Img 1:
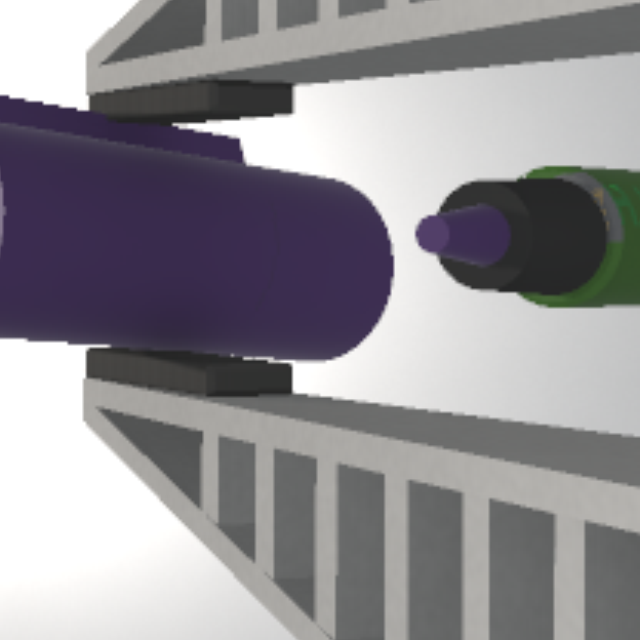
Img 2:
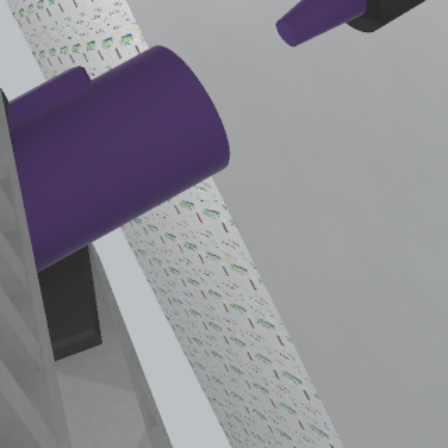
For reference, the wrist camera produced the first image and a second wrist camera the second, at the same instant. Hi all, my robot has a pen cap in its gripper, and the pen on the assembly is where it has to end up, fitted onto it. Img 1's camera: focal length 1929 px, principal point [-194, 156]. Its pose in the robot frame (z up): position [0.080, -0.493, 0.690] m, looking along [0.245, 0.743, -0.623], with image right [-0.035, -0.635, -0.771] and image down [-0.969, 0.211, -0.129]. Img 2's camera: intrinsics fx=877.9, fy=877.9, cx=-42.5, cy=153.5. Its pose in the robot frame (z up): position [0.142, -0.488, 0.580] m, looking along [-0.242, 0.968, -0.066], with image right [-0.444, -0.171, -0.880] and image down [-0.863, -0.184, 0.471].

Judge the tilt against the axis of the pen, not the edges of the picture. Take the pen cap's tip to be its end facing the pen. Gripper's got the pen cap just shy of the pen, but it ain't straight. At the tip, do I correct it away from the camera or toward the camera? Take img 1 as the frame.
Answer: Away
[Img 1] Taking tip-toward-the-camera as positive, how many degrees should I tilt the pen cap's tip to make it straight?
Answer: -2 degrees
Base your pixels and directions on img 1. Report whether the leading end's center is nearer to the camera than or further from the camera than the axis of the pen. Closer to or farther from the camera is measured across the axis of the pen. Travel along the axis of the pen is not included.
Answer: further
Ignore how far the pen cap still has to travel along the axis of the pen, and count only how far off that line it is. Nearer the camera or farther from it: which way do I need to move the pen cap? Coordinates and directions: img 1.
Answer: Nearer the camera.
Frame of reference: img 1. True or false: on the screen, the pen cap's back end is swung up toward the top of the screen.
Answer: True
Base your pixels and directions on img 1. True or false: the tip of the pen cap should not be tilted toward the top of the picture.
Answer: False
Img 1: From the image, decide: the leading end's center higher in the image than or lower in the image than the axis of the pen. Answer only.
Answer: lower
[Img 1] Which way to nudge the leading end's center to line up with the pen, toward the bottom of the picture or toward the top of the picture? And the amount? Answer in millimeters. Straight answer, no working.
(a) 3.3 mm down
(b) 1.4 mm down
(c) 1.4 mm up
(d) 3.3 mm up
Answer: d
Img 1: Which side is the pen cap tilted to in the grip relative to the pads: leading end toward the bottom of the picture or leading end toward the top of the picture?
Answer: down
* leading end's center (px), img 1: [316, 269]
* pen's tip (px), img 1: [432, 234]
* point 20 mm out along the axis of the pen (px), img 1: [299, 231]
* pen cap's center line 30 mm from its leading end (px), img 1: [80, 240]
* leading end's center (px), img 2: [190, 106]
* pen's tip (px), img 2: [286, 33]
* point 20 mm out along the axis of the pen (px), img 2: [137, 132]
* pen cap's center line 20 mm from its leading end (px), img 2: [40, 189]
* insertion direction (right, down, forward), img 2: [0.84, -0.55, 0.04]
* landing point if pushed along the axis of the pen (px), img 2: [275, 49]
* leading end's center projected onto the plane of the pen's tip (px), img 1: [395, 269]
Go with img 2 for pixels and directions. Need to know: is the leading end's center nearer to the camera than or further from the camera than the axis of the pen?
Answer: further
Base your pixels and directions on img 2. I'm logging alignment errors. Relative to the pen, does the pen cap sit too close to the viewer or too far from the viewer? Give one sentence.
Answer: It sits too far from the viewer.
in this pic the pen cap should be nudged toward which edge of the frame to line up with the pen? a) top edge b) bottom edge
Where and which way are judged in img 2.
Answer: a
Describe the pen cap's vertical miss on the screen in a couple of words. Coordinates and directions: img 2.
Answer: Too far down
